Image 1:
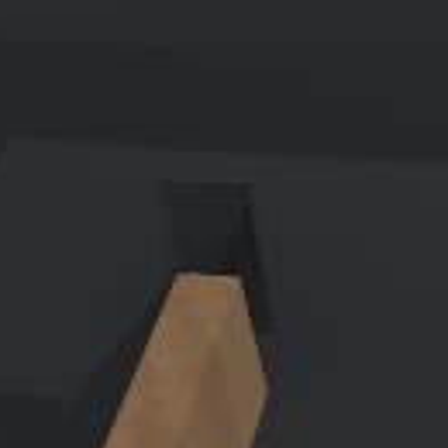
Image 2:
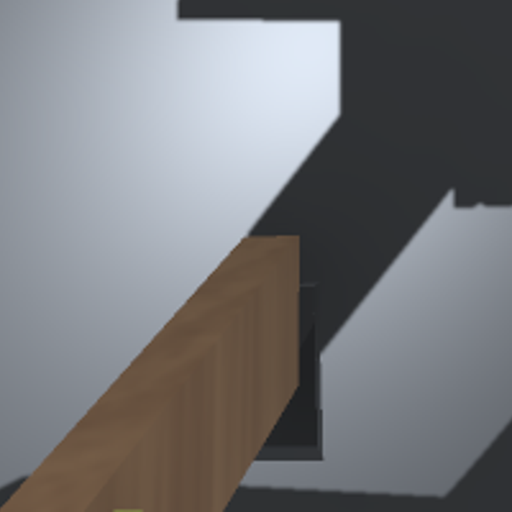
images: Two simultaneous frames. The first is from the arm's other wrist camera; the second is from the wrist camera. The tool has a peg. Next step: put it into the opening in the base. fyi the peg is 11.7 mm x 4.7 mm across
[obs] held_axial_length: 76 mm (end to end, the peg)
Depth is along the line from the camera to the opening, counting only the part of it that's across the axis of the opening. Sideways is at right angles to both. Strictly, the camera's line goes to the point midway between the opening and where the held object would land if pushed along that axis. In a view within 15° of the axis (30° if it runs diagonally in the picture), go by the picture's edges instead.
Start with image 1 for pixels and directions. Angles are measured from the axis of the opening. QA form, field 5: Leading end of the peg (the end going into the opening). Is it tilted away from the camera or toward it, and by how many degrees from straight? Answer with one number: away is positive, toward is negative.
-7°

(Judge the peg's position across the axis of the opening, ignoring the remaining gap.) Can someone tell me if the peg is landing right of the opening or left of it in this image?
It's landing right of it.

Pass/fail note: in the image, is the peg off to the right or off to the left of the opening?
Off to the right

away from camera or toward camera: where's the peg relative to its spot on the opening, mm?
away from camera, 5 mm
